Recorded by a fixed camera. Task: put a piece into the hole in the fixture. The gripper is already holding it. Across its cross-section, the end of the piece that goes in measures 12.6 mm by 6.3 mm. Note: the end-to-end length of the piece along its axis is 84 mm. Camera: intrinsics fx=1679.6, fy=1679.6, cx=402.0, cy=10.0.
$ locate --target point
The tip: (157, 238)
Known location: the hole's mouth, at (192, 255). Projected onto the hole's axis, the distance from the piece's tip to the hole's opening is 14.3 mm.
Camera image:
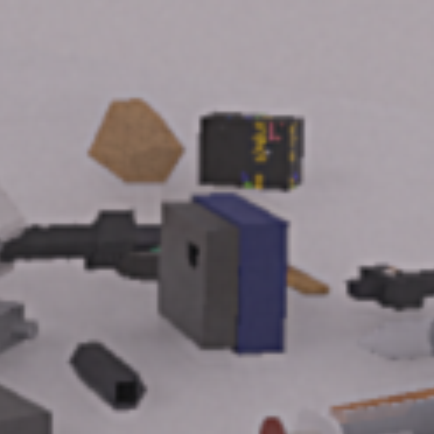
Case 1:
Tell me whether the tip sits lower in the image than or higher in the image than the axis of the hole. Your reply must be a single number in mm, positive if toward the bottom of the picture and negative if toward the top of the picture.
-6.5
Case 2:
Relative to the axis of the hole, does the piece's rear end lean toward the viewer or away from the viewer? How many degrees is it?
0°
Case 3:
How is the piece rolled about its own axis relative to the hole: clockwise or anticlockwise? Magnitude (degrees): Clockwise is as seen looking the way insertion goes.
Hard to tell from this view: probably between 14° anticlockwise and 60° anticlockwise. A closer look or another angle would help.
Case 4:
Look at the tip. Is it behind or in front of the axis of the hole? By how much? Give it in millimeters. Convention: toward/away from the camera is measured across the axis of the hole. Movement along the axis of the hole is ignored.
Can't tell exactly from this view: somewhere between 9.0 mm in front and 9.0 mm behind. I'd look again from closer, or from another side.
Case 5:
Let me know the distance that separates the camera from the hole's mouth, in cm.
61.3 cm
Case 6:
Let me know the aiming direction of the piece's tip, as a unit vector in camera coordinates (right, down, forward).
[0.91, 0.02, 0.41]
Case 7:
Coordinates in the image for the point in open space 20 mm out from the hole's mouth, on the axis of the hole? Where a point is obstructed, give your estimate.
(138, 258)
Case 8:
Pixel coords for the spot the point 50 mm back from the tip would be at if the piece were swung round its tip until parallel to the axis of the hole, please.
(14, 244)
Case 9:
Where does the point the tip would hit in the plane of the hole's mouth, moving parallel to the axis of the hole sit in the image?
(196, 236)
